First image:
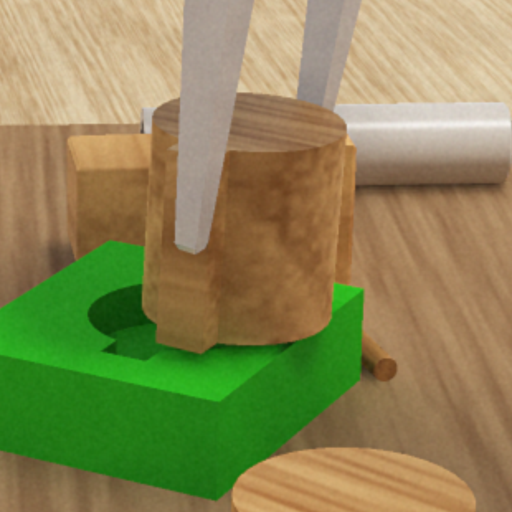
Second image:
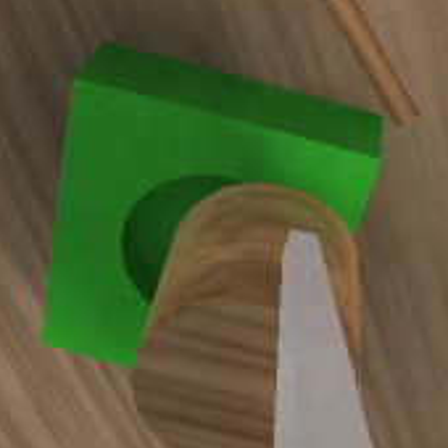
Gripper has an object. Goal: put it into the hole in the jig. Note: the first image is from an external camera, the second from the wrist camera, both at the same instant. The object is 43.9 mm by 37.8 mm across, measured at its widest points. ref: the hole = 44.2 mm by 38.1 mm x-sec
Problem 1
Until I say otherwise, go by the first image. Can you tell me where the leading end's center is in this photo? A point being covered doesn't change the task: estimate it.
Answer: [236, 309]

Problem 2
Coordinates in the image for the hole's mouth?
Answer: [182, 314]

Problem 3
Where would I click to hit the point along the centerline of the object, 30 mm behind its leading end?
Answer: [246, 165]

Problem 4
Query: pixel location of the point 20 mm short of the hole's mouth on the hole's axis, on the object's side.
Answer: [183, 220]

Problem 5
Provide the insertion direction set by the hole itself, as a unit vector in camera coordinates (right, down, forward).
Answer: [0.00, 0.91, 0.41]

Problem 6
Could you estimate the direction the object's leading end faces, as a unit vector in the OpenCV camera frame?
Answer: [-0.04, 0.91, 0.41]

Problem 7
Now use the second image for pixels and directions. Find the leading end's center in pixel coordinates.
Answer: [263, 266]

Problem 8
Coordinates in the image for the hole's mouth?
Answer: [211, 257]

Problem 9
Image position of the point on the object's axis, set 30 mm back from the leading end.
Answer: [249, 361]

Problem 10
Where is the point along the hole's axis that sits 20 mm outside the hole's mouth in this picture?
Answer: [193, 316]

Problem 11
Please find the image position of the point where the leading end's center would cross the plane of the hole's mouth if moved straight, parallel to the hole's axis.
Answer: [265, 259]

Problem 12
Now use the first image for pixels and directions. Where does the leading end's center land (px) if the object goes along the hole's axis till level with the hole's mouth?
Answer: [236, 319]

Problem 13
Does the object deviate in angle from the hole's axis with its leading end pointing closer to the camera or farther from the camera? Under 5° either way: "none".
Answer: none

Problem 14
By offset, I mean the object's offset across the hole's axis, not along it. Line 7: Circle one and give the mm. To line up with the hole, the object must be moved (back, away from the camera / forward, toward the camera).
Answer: Back, away from the camera, 2 mm

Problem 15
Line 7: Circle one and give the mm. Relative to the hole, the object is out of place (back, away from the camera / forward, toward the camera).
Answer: Forward, toward the camera, 2 mm

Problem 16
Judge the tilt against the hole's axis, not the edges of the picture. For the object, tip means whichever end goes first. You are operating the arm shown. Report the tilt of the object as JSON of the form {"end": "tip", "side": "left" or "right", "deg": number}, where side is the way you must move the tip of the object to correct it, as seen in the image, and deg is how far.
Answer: {"end": "tip", "side": "right", "deg": 2}

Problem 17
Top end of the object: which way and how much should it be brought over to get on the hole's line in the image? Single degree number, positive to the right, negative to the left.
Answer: -2°
